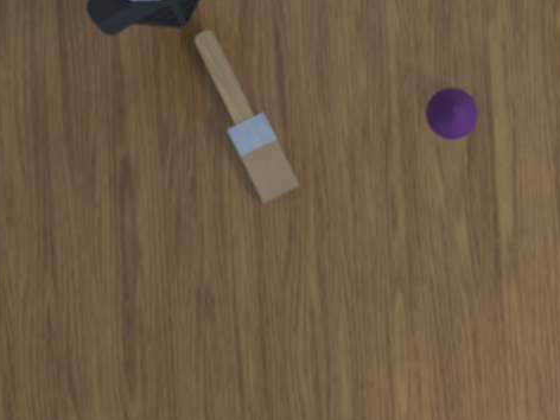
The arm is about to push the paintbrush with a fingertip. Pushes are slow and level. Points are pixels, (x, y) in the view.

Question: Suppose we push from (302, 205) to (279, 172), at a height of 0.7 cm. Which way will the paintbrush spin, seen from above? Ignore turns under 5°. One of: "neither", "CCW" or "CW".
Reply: neither
